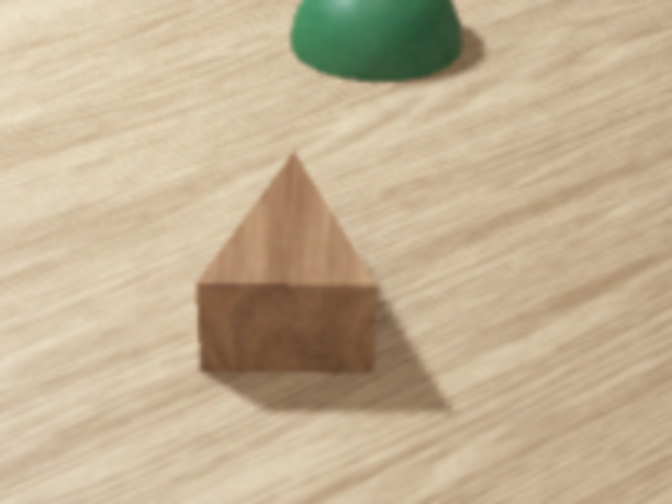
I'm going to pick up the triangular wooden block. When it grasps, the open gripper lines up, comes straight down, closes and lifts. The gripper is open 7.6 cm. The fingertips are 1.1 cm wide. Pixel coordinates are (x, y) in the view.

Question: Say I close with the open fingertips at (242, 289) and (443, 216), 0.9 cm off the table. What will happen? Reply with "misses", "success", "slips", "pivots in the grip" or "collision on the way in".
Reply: collision on the way in
